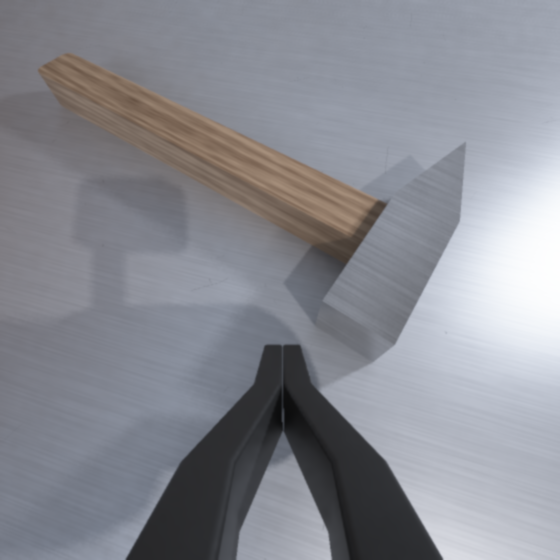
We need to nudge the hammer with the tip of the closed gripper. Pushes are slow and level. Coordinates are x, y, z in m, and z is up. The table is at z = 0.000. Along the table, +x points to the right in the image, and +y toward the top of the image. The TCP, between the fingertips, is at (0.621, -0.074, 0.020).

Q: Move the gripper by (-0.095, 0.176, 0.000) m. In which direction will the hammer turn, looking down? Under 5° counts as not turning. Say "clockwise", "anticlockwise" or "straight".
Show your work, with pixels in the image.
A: The push goes from (282, 366) to (134, 90).
In the image, it goes mostly up.
The center of mass is at (366, 237). Projected to the push's height, it's at (369, 230).
The push's line passes left of the center of mass.
Pushing up, left of the center of mass, turns it clockwise.
Answer: clockwise

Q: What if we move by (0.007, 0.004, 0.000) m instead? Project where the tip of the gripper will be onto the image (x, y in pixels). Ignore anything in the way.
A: (301, 356)

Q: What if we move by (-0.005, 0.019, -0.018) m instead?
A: (271, 331)

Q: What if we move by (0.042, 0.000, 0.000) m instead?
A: (393, 366)

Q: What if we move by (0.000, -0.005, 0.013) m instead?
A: (283, 375)
